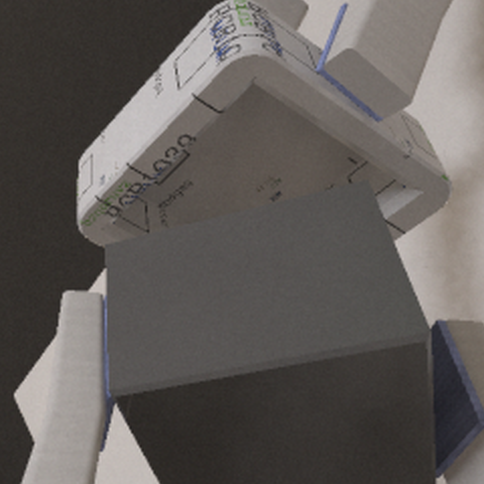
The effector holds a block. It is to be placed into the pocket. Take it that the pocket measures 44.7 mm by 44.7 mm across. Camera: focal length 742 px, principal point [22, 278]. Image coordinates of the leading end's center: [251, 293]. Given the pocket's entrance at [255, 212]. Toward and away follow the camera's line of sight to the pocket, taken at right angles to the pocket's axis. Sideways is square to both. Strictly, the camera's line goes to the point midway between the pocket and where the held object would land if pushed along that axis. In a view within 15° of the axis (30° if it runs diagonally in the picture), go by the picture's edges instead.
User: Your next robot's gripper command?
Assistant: Roll the block 35 deg counterclockwise, as seen from its back end. Shift the block 4 mm right and 6 mm farther from the camera. Then guide it straight in.
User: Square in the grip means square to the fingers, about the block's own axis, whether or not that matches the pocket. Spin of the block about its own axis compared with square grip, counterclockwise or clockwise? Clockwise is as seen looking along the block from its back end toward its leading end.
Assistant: Counterclockwise
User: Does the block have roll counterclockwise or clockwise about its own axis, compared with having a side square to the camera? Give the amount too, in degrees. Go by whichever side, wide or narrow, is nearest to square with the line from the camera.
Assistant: Counterclockwise, 2 deg
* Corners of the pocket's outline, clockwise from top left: [112, 229], [255, 88], [409, 193], [255, 306]
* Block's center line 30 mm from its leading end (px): [280, 430]
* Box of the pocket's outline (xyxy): [112, 88, 409, 306]
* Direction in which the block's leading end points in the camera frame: [0.06, -0.72, 0.69]
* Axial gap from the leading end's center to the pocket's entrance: 29 mm
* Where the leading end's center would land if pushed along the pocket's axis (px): [231, 195]
